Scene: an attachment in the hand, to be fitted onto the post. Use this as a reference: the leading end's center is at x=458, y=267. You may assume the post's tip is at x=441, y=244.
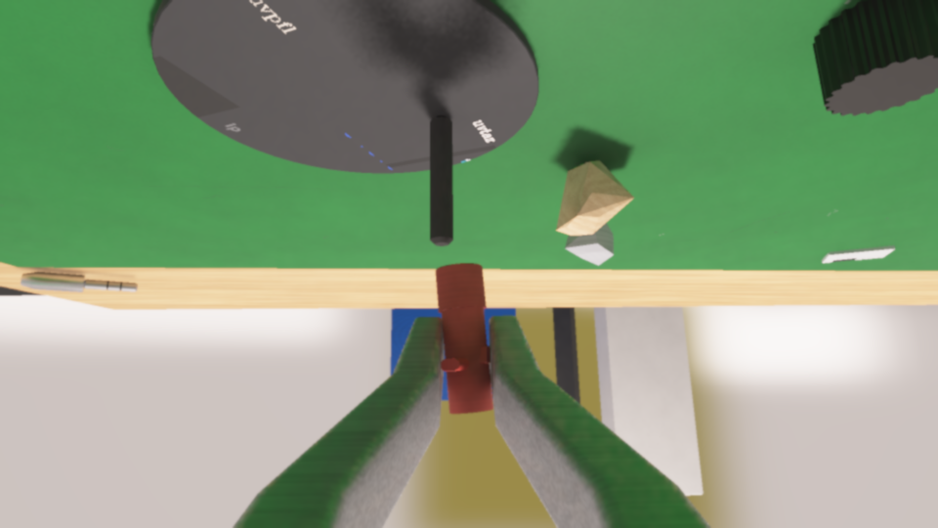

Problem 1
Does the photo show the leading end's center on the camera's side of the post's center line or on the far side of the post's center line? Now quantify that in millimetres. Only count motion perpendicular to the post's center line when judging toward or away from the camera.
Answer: 4.0 mm to the camera's side

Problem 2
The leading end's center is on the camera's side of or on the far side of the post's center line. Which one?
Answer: camera's side

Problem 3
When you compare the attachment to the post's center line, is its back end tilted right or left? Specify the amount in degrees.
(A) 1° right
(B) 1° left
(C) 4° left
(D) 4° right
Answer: D

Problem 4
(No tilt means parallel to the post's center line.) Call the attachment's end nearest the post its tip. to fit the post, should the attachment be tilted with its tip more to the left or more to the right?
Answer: right

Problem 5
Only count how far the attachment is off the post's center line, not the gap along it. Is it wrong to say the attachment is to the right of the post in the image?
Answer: No

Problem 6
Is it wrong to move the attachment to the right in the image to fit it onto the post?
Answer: Yes
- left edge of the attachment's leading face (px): x=435, y=269
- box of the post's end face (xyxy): [434, 242, 448, 246]
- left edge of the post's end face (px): x=434, y=244
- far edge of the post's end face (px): x=441, y=246
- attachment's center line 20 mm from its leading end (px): x=466, y=350
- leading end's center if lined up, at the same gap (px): x=441, y=271
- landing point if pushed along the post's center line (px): x=458, y=240
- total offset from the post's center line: 5.8 mm
